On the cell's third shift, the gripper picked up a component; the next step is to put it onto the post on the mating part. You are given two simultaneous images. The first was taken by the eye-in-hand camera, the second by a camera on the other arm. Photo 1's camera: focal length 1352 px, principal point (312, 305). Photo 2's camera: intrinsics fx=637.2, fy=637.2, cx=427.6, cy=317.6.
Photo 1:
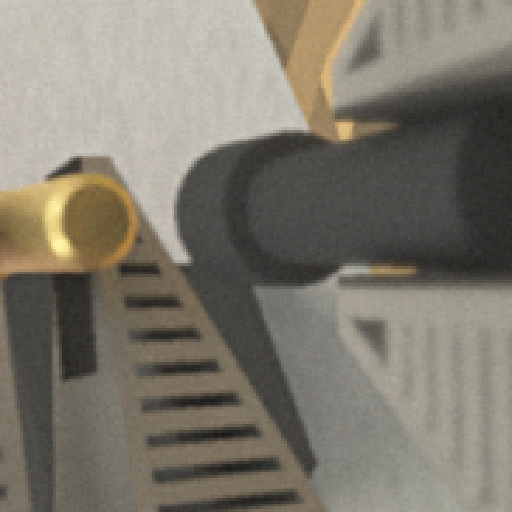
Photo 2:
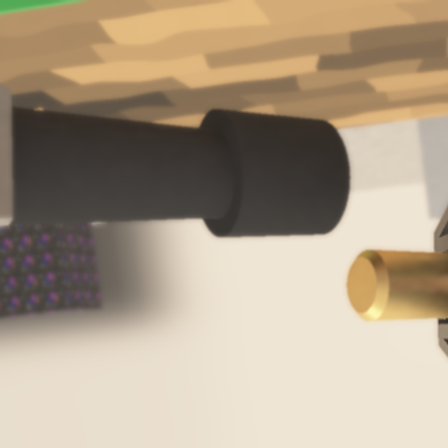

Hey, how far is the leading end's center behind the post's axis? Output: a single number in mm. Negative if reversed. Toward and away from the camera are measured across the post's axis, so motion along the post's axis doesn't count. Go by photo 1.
14.3

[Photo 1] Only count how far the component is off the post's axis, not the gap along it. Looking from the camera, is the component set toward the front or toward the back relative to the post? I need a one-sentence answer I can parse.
It is set toward the back.

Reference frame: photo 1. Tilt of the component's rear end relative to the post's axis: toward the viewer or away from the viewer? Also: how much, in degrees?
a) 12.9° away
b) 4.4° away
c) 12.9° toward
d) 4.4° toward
d

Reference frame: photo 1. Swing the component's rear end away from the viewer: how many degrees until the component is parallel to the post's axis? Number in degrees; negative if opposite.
4.4

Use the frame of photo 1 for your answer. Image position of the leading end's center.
(241, 214)

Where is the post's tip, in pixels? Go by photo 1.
(95, 221)

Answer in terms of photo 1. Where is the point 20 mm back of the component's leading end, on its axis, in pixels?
(321, 206)

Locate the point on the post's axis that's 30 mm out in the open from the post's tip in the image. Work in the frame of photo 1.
(218, 206)

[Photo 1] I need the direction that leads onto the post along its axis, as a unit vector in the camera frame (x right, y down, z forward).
[-0.49, -0.01, 0.87]

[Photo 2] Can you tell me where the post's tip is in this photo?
(361, 285)

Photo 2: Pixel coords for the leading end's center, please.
(321, 178)

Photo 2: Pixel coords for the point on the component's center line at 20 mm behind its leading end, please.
(168, 172)

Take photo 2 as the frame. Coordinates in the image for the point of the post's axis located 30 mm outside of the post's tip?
(128, 284)

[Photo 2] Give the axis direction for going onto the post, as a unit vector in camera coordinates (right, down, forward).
[0.78, -0.03, 0.63]

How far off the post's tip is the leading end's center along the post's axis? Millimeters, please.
5.3 mm

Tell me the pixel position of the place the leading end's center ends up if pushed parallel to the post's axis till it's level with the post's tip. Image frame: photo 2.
(354, 182)

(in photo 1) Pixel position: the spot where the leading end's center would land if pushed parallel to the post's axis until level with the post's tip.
(219, 216)

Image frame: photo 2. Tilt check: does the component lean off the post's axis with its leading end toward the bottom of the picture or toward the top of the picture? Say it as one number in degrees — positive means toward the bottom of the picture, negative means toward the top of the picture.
-4.2

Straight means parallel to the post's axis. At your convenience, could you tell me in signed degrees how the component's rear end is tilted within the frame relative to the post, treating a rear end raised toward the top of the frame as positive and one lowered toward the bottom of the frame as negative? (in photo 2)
-4.2°

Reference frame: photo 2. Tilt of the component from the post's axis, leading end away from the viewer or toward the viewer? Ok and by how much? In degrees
Away, 1.2°
